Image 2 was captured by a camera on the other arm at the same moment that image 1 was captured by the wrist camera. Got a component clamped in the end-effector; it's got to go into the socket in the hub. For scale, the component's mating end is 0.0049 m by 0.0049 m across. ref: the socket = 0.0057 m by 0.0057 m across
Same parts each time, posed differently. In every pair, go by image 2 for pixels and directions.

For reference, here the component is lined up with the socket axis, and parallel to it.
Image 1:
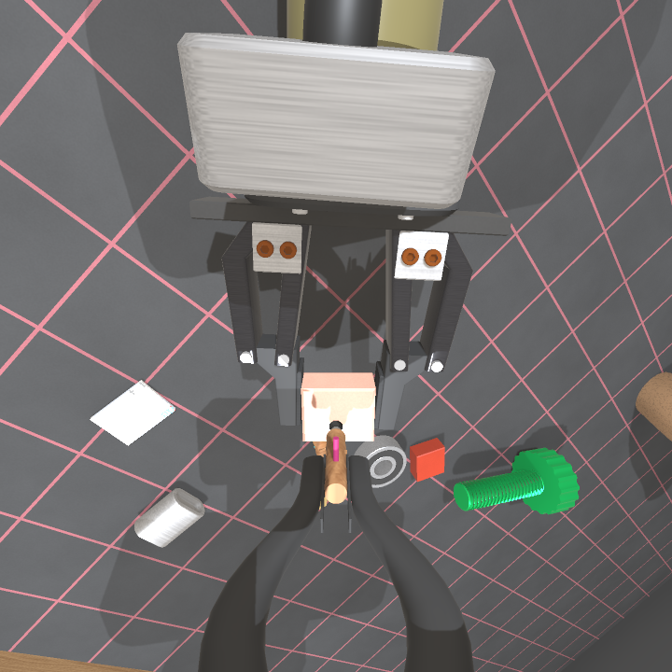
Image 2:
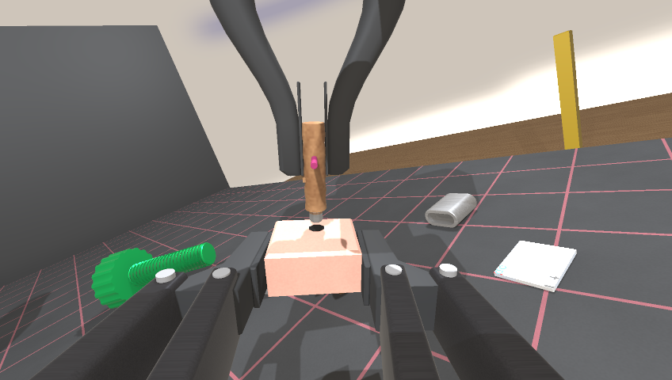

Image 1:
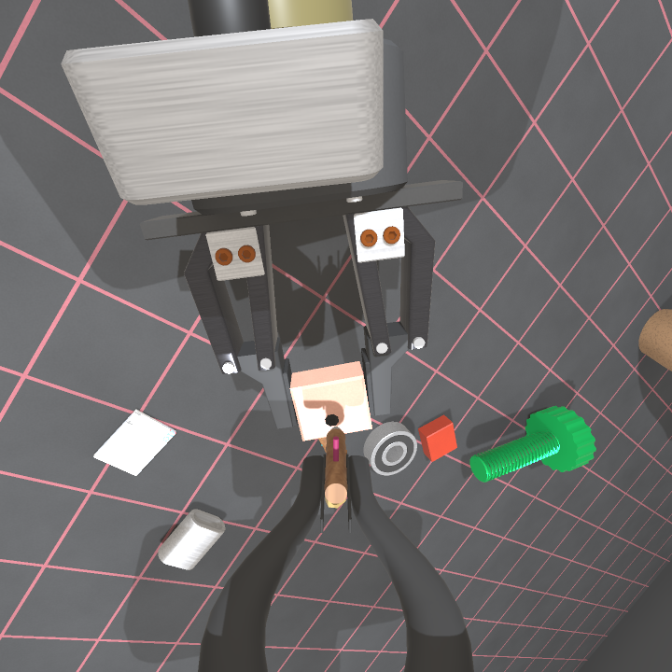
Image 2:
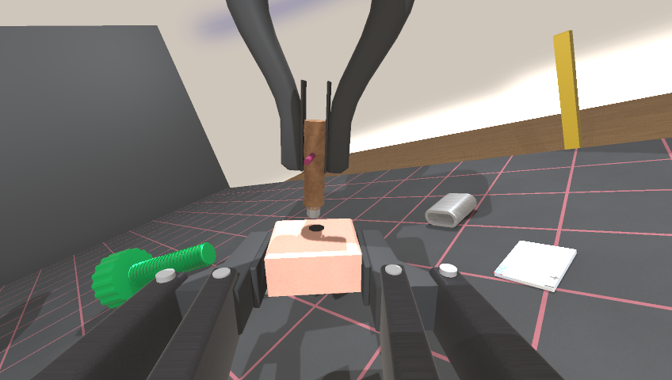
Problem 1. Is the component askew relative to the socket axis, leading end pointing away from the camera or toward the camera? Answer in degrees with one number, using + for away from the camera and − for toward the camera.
0
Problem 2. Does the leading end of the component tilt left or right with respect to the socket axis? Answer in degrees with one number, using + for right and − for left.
-3
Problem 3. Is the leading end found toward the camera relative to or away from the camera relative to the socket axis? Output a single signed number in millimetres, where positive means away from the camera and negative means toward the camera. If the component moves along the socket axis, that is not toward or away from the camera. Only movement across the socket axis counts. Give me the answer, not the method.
3
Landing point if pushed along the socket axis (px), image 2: (313, 224)

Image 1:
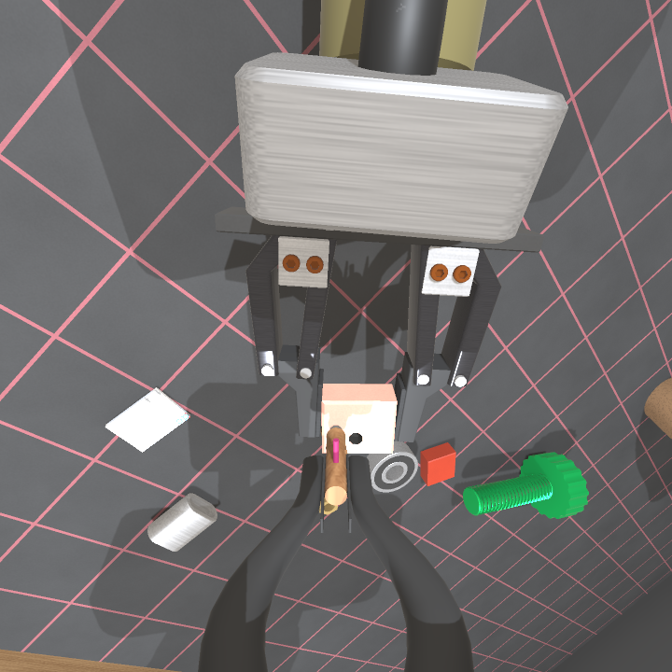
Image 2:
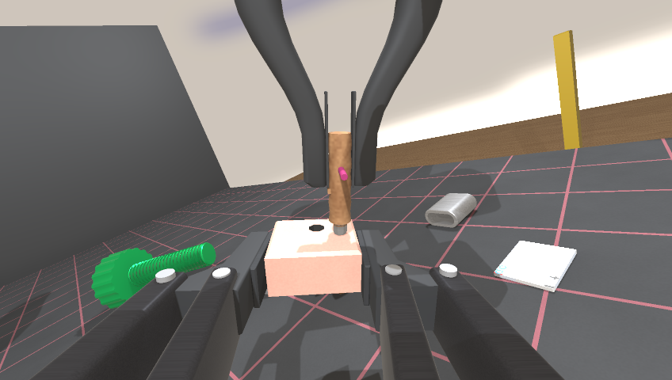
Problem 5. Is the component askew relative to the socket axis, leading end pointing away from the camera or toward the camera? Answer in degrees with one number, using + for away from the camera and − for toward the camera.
-2
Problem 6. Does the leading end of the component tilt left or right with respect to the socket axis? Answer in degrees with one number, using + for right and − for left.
0
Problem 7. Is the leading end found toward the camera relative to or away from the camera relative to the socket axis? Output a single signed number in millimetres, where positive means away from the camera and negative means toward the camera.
-5
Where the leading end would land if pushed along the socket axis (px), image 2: (339, 233)

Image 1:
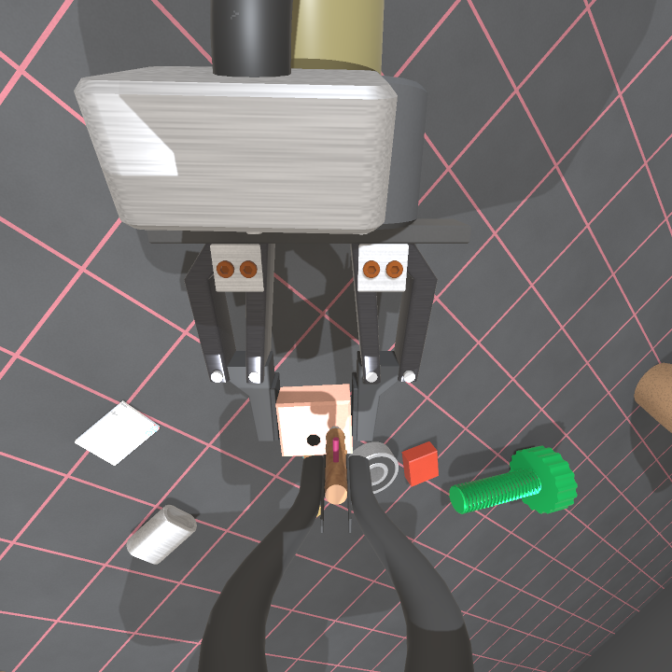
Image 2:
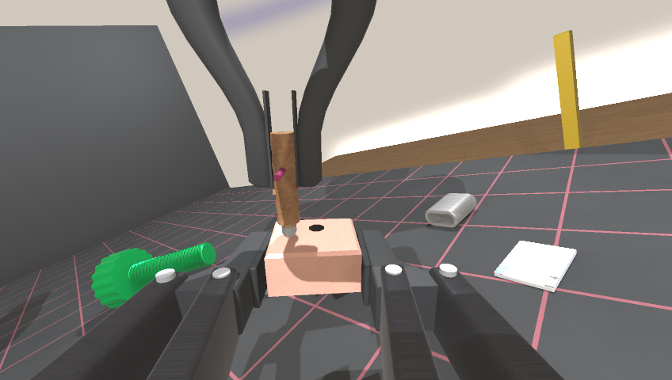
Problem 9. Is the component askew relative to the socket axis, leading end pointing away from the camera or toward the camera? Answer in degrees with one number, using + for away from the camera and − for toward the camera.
-2
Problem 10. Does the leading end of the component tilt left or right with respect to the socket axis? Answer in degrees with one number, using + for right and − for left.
0
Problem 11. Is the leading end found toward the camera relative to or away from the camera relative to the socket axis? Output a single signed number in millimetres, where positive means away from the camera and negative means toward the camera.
-5
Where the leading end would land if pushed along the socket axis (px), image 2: (289, 235)

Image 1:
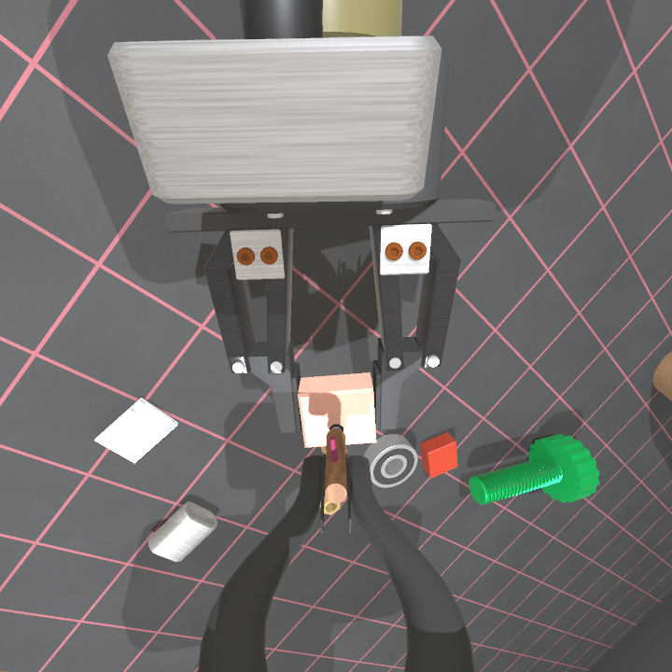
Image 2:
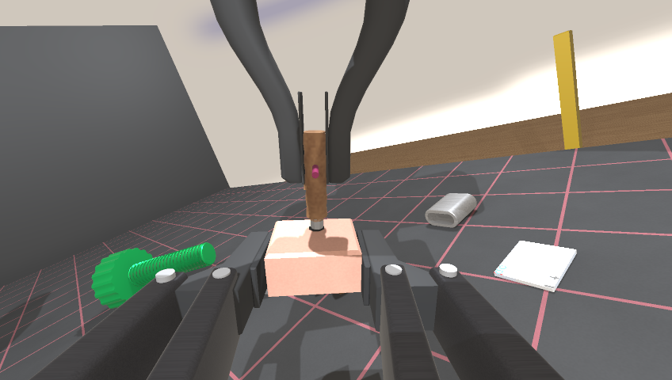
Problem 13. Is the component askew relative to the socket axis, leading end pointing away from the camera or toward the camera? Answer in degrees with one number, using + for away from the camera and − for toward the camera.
0
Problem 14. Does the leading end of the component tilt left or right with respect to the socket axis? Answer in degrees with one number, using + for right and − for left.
0
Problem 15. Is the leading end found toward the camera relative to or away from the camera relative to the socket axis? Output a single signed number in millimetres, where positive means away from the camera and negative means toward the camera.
0
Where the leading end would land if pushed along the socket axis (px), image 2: (317, 227)
